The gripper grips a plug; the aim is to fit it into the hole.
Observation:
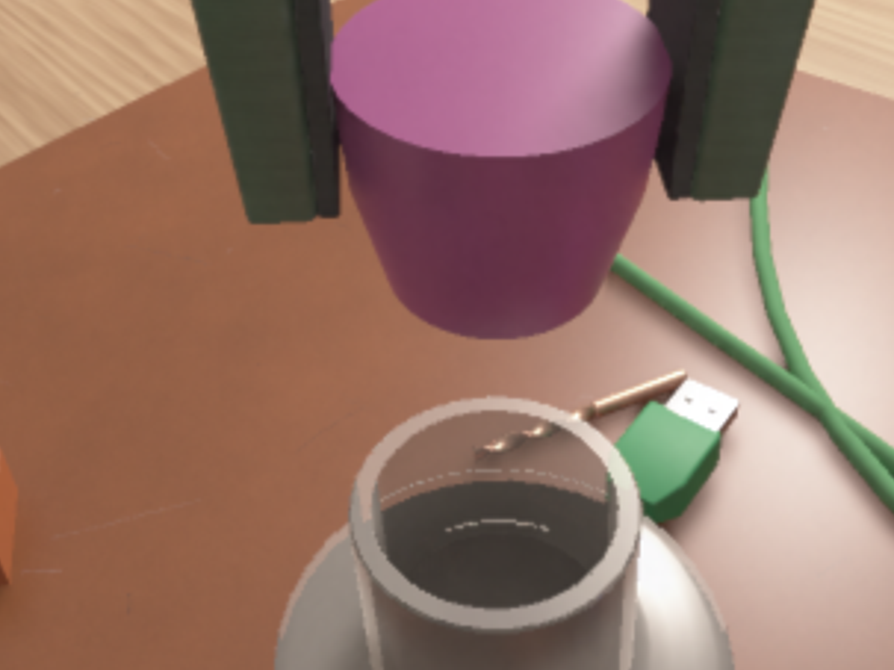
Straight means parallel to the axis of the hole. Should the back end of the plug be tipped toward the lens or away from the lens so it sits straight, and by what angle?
Away from the lens, 4°

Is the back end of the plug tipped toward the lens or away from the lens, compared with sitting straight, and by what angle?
Toward the lens, 4°

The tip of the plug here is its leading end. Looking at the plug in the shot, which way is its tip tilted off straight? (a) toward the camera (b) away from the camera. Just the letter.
b

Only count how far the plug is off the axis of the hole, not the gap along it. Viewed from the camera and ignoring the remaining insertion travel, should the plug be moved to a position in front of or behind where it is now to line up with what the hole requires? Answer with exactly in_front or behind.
in_front

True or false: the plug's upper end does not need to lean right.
true

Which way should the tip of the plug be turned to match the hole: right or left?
Right

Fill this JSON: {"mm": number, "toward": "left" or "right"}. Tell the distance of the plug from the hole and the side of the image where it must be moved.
{"mm": 1.3, "toward": "left"}

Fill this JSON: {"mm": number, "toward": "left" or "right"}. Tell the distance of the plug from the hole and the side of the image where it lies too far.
{"mm": 1.3, "toward": "right"}

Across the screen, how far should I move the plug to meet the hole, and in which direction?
1.3 mm to the left
